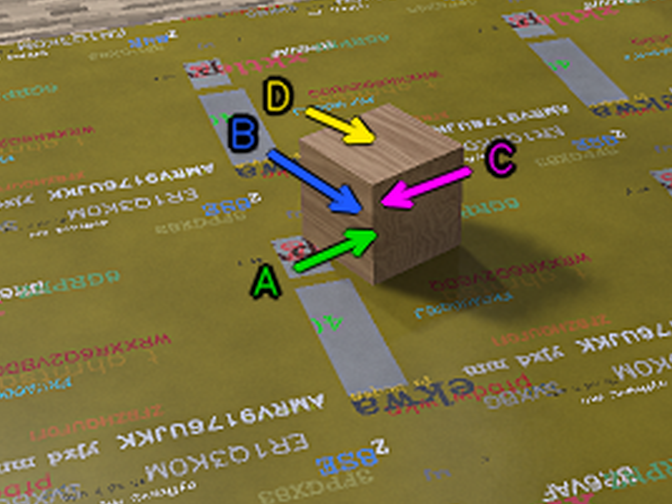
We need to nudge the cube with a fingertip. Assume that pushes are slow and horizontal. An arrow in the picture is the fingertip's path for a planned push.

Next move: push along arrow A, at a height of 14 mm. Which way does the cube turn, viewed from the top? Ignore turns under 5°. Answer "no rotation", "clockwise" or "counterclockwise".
counterclockwise
